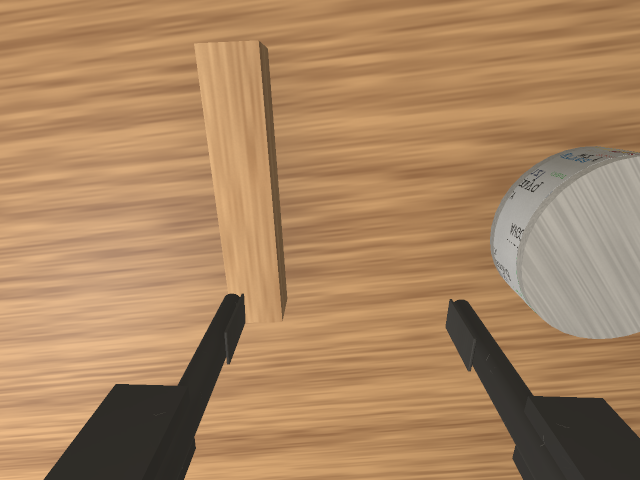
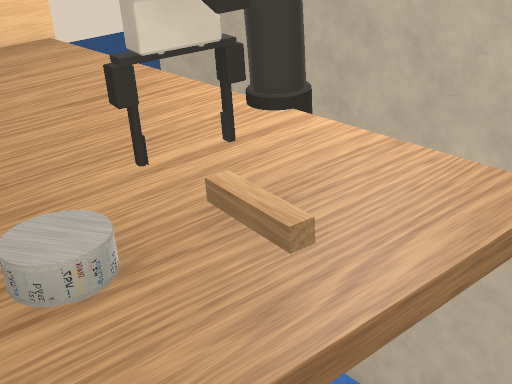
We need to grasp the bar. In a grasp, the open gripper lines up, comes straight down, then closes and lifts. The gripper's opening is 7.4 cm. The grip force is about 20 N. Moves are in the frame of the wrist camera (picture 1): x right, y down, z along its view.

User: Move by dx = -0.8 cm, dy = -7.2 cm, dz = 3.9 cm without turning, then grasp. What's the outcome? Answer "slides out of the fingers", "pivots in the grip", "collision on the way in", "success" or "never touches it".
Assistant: collision on the way in
